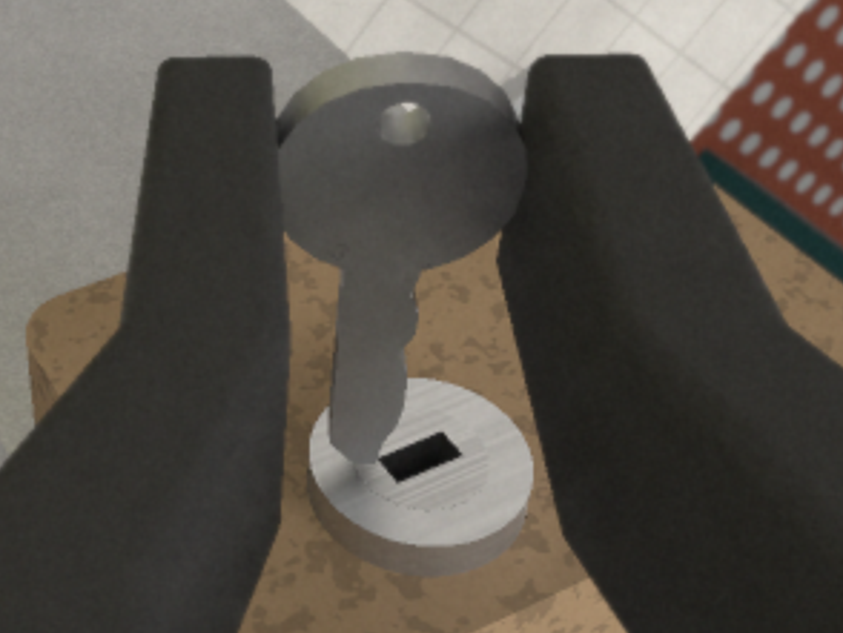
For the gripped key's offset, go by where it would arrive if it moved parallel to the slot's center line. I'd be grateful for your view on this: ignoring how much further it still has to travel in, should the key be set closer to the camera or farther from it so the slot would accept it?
farther

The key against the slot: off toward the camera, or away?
toward the camera

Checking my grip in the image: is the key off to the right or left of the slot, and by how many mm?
Left, 5.2 mm

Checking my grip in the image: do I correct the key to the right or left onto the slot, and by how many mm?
Right, 5.2 mm

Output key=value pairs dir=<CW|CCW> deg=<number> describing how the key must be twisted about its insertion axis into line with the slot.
dir=CCW deg=28

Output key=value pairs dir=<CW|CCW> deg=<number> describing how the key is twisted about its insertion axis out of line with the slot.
dir=CW deg=28

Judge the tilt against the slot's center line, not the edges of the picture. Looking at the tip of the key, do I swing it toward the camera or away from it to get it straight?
Toward

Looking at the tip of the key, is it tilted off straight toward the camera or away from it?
Away

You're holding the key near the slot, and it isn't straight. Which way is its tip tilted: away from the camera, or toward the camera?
away
